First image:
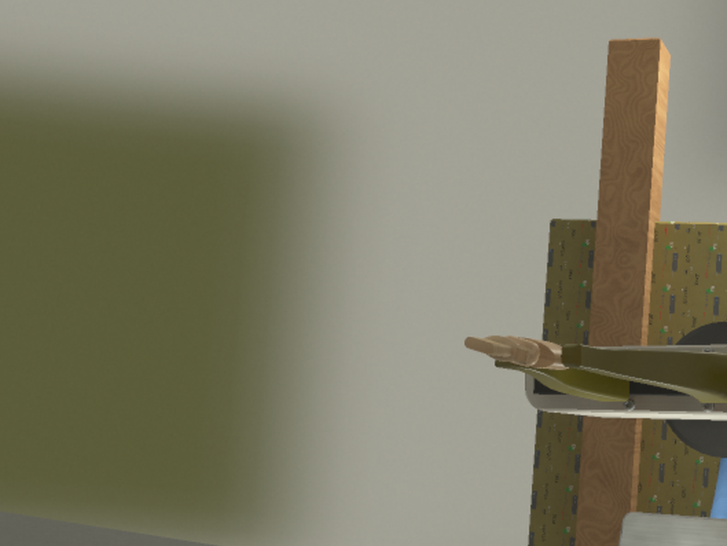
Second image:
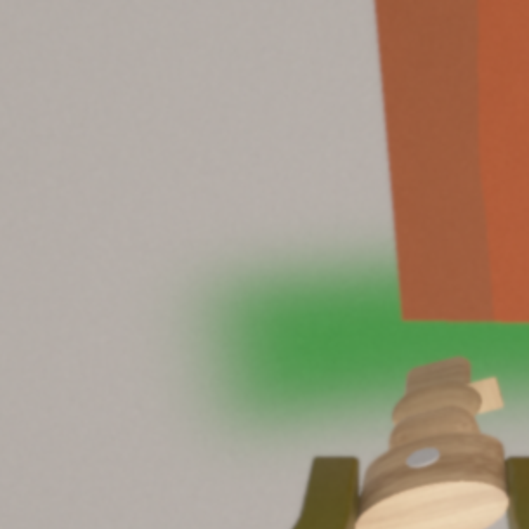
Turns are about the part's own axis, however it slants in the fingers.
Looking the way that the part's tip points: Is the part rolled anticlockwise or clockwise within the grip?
anticlockwise
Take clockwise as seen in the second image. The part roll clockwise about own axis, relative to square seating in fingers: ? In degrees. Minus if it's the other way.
-16
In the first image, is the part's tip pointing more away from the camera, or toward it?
toward
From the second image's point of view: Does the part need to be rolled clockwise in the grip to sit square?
yes
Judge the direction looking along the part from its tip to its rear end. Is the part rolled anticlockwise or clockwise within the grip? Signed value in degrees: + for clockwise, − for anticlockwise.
+16
